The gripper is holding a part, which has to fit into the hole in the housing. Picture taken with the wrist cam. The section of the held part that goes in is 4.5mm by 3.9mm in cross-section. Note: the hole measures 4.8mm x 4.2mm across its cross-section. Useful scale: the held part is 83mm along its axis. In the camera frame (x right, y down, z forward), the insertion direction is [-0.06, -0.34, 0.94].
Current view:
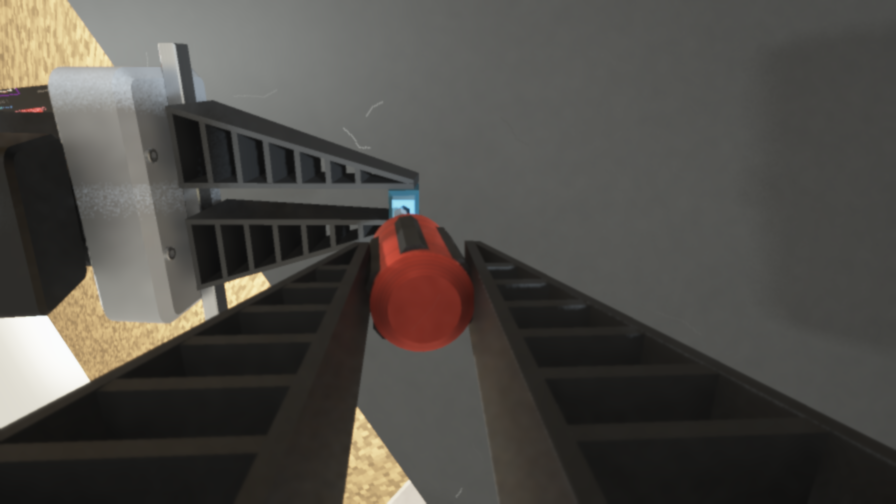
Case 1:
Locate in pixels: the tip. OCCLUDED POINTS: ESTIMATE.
(400, 214)

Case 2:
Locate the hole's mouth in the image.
(403, 212)

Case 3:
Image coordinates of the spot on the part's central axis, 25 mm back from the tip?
(404, 231)

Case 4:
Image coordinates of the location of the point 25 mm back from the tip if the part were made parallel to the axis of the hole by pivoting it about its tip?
(397, 238)

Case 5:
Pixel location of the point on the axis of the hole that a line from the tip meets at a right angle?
(403, 214)

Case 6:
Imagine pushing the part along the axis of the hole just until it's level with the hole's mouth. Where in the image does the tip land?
(400, 212)

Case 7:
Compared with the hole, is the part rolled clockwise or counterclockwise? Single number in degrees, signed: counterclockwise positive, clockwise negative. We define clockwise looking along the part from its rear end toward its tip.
0

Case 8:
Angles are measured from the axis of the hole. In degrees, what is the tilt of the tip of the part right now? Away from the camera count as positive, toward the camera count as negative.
+5°

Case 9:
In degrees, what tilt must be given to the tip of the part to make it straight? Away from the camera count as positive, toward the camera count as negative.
-5°

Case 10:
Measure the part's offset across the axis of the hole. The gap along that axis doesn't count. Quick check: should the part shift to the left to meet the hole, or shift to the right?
It should shift to the right.

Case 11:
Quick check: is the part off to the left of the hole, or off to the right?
It's off to the left.
